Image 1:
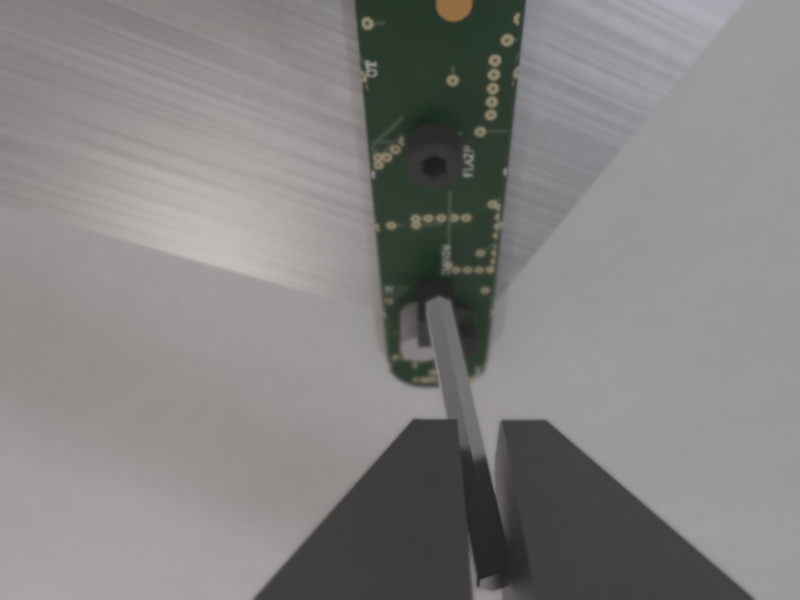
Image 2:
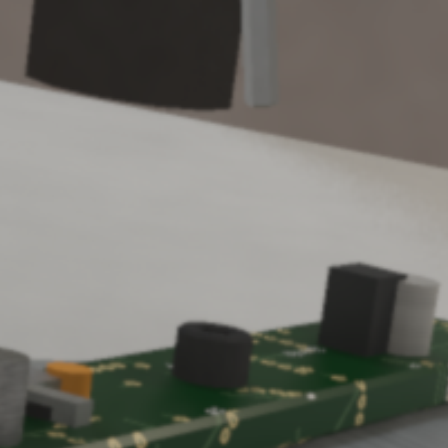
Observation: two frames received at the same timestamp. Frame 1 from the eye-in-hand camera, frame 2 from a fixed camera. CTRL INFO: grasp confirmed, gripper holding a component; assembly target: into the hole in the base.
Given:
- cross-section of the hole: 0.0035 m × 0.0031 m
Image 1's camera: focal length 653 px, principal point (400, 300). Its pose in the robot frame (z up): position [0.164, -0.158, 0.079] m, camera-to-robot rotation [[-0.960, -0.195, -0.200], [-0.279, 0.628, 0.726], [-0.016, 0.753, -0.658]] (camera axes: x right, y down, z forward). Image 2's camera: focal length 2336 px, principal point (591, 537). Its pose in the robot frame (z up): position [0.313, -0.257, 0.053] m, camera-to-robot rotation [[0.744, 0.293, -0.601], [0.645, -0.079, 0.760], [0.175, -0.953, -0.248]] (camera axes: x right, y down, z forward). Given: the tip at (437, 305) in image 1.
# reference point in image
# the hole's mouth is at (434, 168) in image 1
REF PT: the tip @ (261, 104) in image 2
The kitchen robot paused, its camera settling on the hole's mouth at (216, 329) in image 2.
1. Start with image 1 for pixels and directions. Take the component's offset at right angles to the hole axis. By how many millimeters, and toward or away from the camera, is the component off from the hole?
3 mm away from the camera.

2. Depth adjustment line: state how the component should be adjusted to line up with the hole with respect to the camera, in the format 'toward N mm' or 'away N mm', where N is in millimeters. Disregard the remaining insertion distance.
toward 3 mm

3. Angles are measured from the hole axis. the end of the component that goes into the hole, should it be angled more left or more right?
right

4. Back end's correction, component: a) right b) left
b

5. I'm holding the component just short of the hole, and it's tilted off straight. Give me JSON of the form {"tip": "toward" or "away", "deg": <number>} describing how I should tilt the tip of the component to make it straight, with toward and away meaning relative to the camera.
{"tip": "toward", "deg": 8}

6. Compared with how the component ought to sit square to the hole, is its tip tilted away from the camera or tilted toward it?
Away from the camera
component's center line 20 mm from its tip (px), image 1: (468, 451)
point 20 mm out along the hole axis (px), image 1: (437, 279)
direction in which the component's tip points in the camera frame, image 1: [-0.09, -0.64, 0.76]
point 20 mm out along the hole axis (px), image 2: (245, 121)
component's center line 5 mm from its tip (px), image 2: (260, 50)
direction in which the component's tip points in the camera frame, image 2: [-0.02, 0.94, 0.34]
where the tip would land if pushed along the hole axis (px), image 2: (230, 327)
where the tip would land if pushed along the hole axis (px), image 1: (434, 184)

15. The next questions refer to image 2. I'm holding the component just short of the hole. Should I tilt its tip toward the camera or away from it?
Toward the camera.
